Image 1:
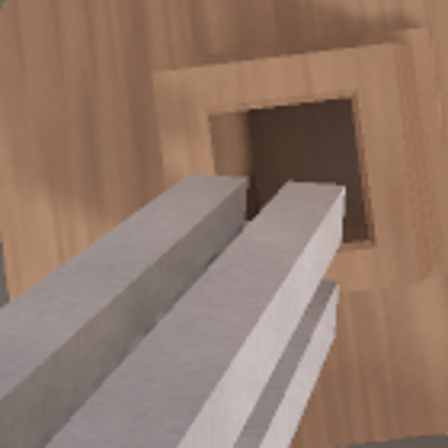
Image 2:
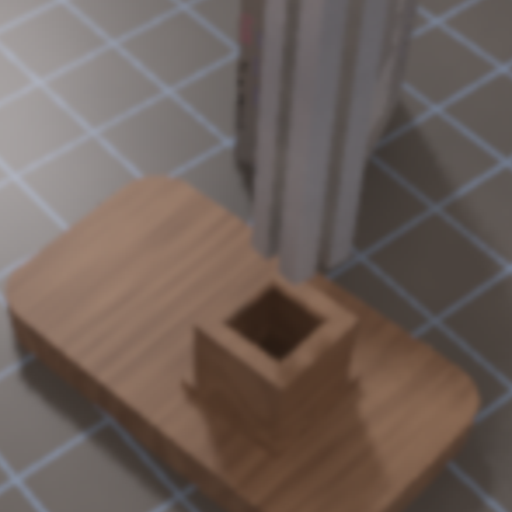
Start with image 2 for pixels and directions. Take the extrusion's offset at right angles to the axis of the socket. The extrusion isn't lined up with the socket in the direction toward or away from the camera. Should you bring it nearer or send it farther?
Nearer

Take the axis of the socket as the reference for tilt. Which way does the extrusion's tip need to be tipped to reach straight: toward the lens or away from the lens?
Away from the lens, by 5°.

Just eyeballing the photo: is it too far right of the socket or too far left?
It's too far right.

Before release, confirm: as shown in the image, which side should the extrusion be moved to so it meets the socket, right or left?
Left

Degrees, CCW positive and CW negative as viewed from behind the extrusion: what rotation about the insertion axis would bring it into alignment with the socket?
12°
